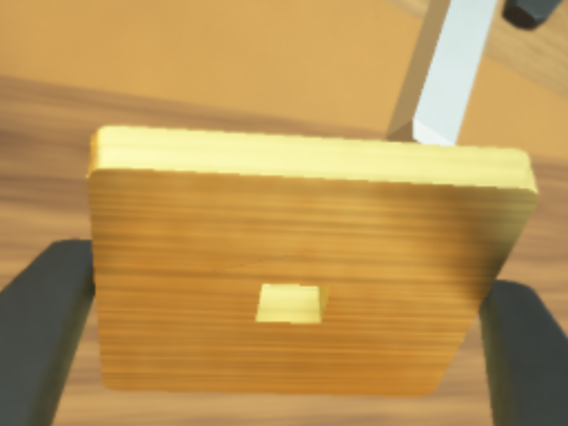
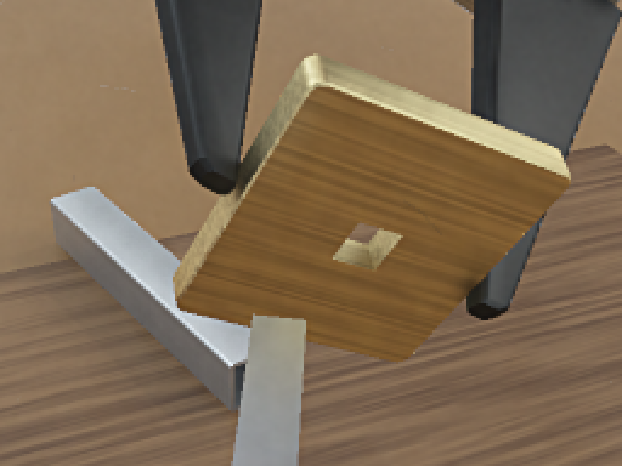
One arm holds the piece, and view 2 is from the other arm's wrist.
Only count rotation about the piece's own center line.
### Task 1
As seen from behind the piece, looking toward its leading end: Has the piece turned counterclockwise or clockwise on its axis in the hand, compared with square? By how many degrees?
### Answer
4 degrees clockwise
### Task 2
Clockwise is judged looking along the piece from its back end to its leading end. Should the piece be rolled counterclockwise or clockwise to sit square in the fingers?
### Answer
Counterclockwise
